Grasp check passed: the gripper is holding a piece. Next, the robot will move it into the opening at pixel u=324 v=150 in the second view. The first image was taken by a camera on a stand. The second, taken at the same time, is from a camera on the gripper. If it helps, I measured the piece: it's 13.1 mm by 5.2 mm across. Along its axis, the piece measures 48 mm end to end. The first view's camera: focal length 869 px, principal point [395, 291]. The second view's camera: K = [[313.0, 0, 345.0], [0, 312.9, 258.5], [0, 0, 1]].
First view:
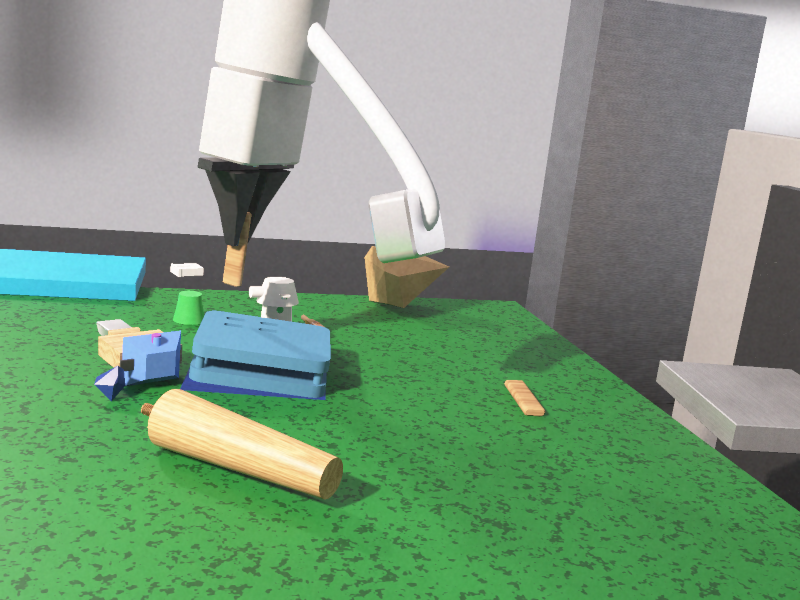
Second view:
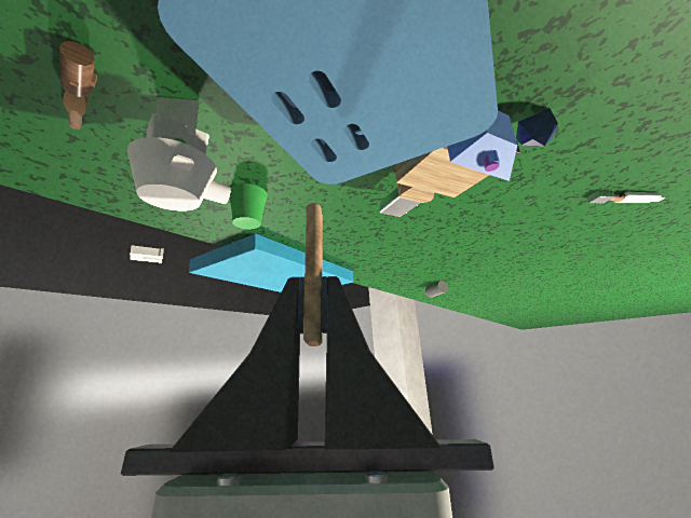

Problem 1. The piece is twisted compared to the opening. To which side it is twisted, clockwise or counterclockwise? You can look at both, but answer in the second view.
Clockwise
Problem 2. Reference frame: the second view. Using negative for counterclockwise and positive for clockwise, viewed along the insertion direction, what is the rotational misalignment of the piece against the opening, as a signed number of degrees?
+27°
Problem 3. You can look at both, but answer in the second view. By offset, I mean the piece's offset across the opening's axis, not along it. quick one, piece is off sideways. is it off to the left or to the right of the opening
to the left
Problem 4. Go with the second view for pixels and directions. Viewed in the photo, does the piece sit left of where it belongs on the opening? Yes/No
Yes
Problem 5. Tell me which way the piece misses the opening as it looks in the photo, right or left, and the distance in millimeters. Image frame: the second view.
Left, 3 millimeters
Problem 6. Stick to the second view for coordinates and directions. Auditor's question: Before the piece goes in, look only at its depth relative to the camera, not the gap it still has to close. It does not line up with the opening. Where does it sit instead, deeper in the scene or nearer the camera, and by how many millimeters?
Deeper in the scene, 10 mm
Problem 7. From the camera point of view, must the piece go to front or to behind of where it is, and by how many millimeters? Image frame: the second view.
To front, 10 mm
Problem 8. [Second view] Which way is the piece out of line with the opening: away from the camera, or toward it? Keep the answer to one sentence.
It is out of line away from the camera.
